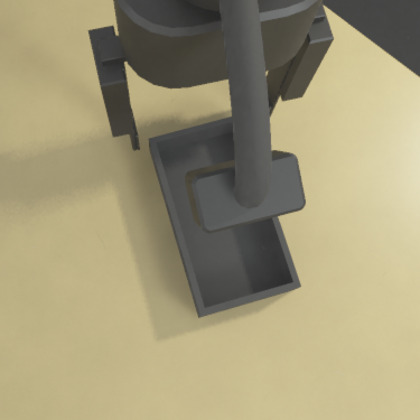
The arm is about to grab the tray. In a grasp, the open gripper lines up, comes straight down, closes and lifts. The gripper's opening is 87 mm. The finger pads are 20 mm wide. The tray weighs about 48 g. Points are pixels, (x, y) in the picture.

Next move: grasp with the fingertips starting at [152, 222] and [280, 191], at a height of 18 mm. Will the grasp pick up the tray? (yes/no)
yes
